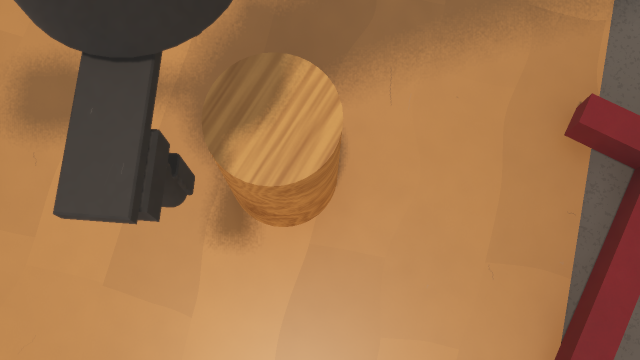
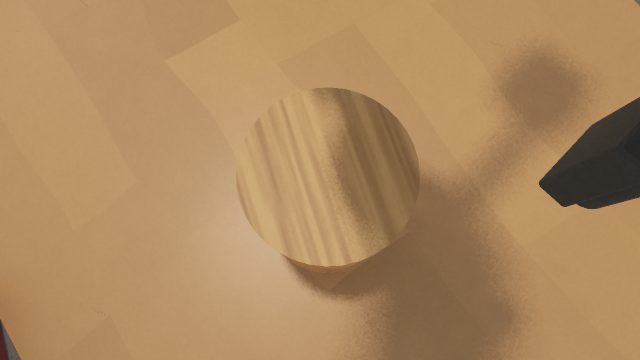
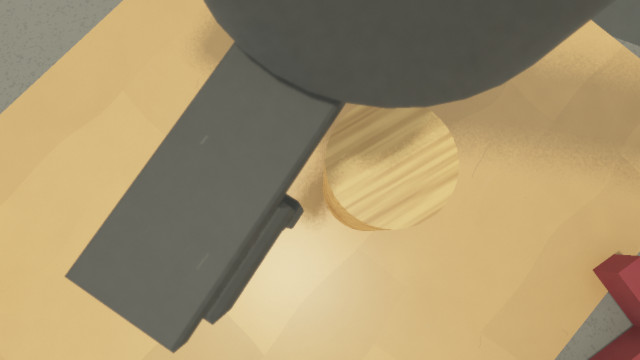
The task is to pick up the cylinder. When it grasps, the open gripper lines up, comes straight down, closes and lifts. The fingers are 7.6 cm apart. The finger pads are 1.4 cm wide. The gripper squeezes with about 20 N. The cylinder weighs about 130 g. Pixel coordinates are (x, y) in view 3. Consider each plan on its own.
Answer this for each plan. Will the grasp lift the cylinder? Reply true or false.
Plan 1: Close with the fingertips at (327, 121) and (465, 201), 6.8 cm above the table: true
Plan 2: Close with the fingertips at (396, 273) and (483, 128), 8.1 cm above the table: false
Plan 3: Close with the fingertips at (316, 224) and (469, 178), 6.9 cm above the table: true
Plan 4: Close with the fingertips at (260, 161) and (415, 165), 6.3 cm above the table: false
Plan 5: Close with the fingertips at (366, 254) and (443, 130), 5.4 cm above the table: true
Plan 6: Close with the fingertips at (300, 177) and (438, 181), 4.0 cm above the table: true
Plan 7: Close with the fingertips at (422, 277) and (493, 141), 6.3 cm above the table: false
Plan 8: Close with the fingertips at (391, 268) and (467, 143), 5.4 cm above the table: false
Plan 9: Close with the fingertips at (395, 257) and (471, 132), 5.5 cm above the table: false
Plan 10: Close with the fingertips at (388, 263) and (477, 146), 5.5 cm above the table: false
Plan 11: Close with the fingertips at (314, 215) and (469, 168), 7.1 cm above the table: true
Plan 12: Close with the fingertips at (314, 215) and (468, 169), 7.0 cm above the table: true
